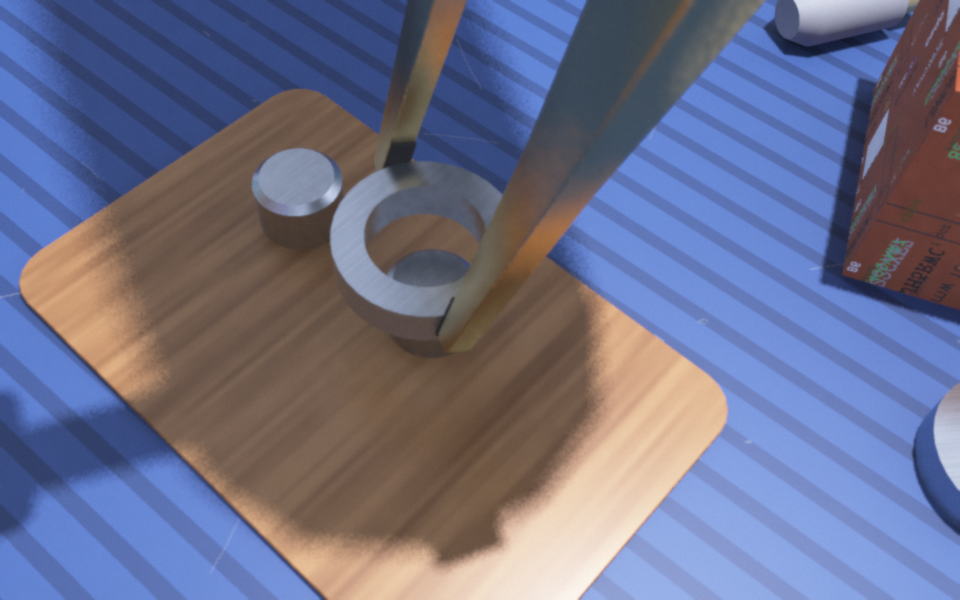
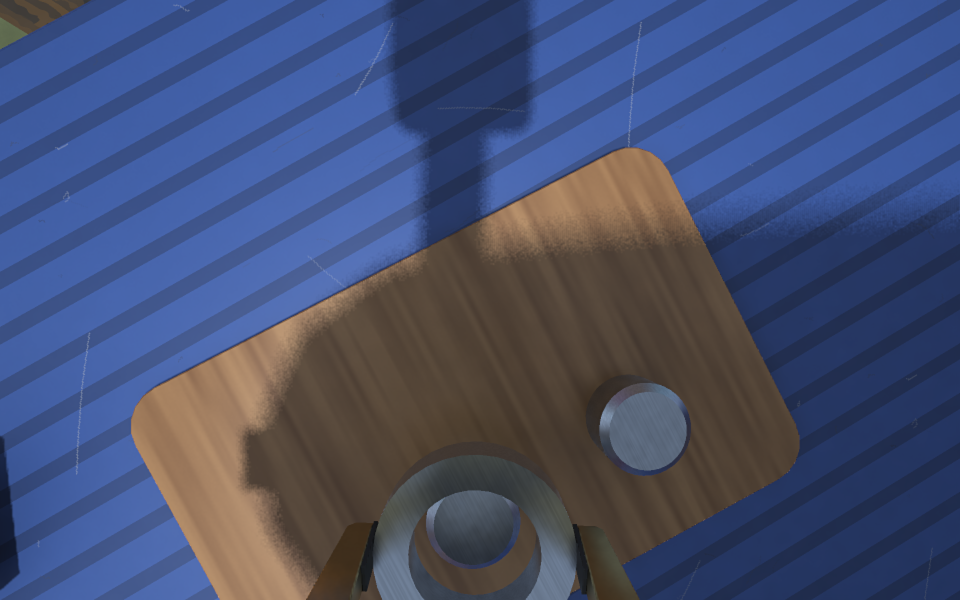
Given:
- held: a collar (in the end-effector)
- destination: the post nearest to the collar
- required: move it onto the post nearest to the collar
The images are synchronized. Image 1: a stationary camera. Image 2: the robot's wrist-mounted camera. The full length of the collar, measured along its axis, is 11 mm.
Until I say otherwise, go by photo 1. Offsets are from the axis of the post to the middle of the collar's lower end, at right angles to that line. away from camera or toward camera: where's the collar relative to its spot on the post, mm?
toward camera, 0.7 mm
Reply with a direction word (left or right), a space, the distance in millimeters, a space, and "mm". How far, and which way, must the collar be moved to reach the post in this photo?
right 1.8 mm
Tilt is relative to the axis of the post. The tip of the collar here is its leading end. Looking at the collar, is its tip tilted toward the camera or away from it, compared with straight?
away
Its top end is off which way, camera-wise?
Toward the camera.
